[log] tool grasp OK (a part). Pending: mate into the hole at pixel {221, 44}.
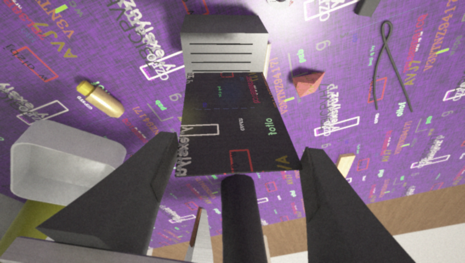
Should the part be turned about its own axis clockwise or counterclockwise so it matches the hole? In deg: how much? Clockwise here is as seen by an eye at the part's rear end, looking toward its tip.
0°

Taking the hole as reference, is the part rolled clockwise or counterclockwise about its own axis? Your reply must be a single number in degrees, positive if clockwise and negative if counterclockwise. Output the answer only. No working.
0
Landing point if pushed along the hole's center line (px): (222, 48)

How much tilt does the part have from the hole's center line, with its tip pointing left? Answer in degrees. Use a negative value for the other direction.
+1

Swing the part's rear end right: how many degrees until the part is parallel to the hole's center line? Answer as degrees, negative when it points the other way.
-1
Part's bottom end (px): (225, 72)

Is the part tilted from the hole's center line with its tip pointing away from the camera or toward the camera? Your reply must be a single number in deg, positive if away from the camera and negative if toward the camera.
0
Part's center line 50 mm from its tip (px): (232, 117)
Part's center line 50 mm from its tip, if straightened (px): (230, 118)

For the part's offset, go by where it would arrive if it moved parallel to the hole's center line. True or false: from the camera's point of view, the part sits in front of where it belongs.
False

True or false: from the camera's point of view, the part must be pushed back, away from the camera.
False
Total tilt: 1°
